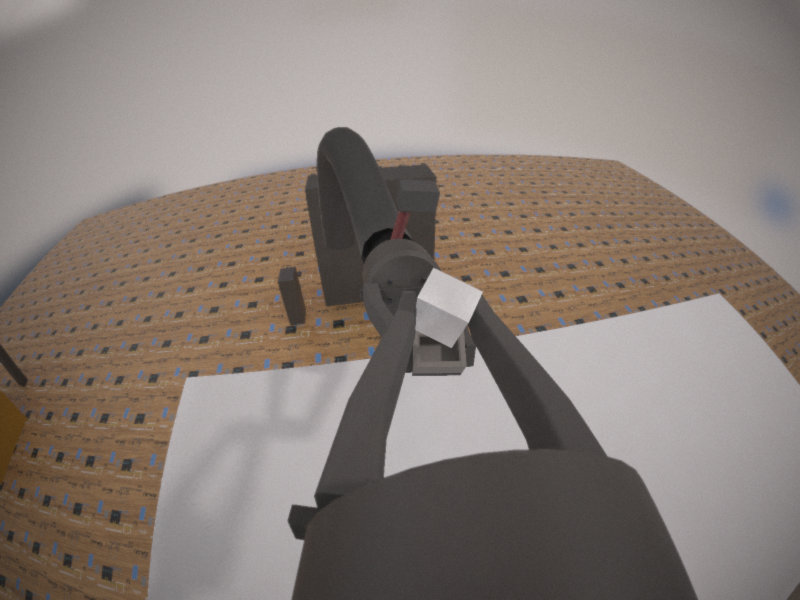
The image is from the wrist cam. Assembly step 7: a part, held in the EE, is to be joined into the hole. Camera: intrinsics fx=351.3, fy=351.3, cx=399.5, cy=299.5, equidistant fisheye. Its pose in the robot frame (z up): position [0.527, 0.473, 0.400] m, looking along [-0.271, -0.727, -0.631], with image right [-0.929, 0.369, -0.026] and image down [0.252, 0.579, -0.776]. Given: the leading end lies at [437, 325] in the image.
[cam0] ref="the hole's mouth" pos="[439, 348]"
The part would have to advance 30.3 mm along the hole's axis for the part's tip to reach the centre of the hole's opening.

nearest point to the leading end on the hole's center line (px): [445, 330]
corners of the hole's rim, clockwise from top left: [419, 335], [457, 335], [459, 360], [420, 360]

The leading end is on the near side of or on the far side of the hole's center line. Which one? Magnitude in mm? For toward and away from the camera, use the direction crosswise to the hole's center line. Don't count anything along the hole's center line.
far side, 1.5 mm

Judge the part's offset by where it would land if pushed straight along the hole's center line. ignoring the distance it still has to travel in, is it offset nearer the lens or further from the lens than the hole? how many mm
further from the lens, 1.5 mm

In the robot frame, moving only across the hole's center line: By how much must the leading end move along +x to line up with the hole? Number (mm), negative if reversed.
-2.9

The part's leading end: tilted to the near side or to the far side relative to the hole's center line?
far side

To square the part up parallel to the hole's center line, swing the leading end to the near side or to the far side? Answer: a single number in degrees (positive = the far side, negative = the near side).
-6

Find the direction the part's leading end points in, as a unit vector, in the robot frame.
[-0.14, -0.48, -0.87]
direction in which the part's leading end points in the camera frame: [-0.02, 0.36, 0.93]

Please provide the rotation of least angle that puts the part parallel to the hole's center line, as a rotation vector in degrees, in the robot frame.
[6, -2, 0]
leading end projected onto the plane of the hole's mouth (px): [432, 343]
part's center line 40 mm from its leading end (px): [448, 301]

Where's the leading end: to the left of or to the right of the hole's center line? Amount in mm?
left, 5.0 mm

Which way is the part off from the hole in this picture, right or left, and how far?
Left, 5.0 mm

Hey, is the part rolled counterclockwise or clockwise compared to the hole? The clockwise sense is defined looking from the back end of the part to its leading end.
clockwise

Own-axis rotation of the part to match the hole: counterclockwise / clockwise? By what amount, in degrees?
counterclockwise, 28 degrees

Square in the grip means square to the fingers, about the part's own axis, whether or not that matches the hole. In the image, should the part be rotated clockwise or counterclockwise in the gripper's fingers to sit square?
counterclockwise

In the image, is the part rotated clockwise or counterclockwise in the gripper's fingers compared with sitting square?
clockwise

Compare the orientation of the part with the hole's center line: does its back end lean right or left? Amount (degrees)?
right, 2 degrees
